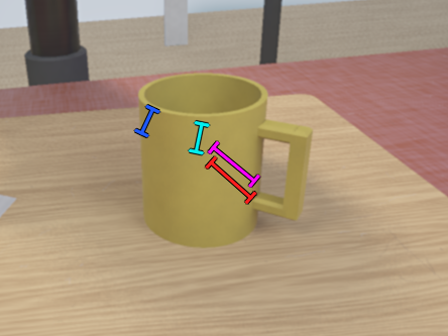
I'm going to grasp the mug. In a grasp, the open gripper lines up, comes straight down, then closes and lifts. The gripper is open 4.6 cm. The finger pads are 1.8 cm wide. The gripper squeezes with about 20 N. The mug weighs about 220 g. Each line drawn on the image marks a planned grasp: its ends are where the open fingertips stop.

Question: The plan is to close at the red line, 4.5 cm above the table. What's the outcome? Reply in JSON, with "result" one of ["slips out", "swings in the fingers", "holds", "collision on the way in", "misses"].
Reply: {"result": "holds"}
